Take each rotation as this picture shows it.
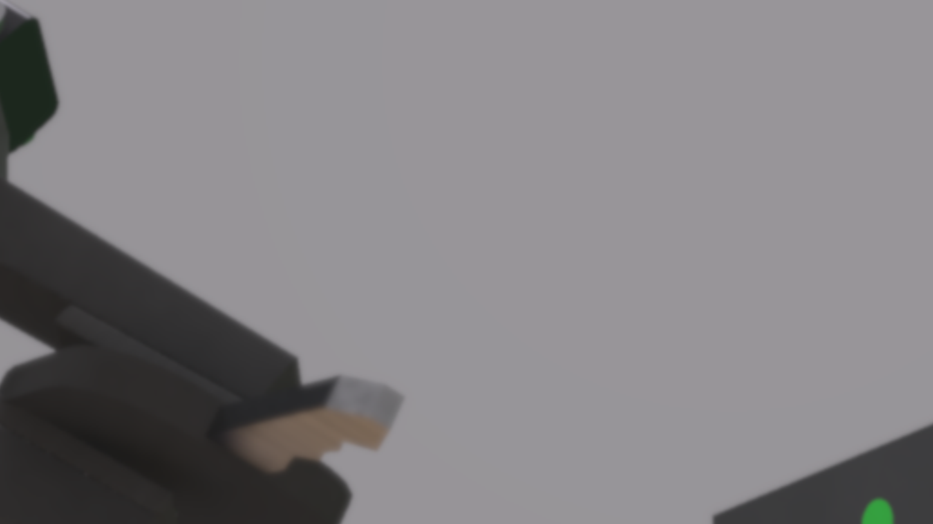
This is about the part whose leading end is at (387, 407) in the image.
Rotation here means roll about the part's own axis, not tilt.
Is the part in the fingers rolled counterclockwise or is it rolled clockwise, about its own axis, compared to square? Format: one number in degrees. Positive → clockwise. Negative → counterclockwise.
-16
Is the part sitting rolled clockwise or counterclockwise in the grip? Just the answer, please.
Counterclockwise
